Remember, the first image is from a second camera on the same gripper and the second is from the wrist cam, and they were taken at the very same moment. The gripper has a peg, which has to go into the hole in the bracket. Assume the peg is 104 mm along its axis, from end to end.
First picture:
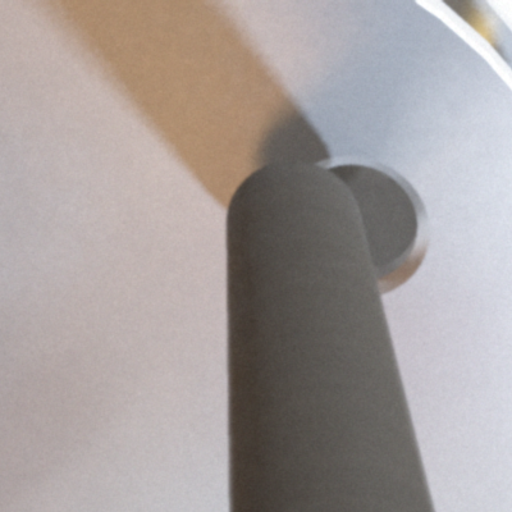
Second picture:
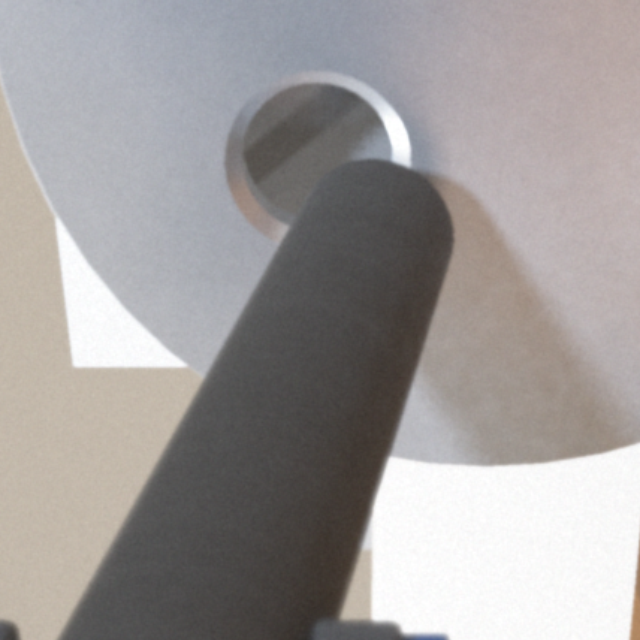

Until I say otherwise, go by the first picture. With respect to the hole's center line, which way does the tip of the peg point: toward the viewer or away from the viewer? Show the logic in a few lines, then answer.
Tip at (294, 225)
50 mm back along its center line: (316, 398)
If it were straight, that would be at (230, 407)
The difference has a component of 27.9 px toward the viewer
At about 7.48 px/mm, that's 27.9 / 7.48 = 3.7 mm
Its back end leans asin(3.7 / 50) = 4° that way, so its tip points away from the viewer
Answer: Away

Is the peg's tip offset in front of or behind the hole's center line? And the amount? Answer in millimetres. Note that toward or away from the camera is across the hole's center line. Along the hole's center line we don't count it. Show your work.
The first picture: tip at (294, 225), hole at (353, 229)
The second picture: tip at (375, 235), hole at (317, 164)
Let g be the gap along the axis, d the offset away from the first picture's camera, and s the offset to the right in the first picture
s ≈ -8.6 mm
In the first picture it looks 1.6 mm out along the axis: 0.42 g + 0.91 d + 0.05 s = 1.6
In the second picture it looks 8.1 mm out along the axis: 0.34 g - 0.9 d - 0.28 s = 8.1
Solving: g = 10.2 mm, d = -2.5 mm
Answer: 2.5 mm in front

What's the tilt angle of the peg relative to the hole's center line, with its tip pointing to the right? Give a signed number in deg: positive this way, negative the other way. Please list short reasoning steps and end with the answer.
Tip at (294, 225)
50 mm back along its center line: (316, 398)
If it were straight, that would be at (230, 407)
The difference has a component of 80.0 px to the right
At about 9.13 px/mm, that's 80.0 / 9.13 = 8.8 mm
Its back end leans asin(8.8 / 50) = 10° that way, so its tip points to the left
Answer: -10
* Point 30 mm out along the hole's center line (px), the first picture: (331, 320)
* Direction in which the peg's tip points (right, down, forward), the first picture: [-0.19, -0.55, 0.81]
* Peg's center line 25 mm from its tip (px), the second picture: (337, 325)
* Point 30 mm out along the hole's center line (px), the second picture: (314, 259)
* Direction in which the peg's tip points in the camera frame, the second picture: [0.19, -0.57, 0.80]
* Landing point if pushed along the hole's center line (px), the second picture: (374, 204)
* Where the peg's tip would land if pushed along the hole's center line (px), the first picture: (303, 197)

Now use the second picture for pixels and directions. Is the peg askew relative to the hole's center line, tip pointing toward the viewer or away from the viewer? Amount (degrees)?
0°
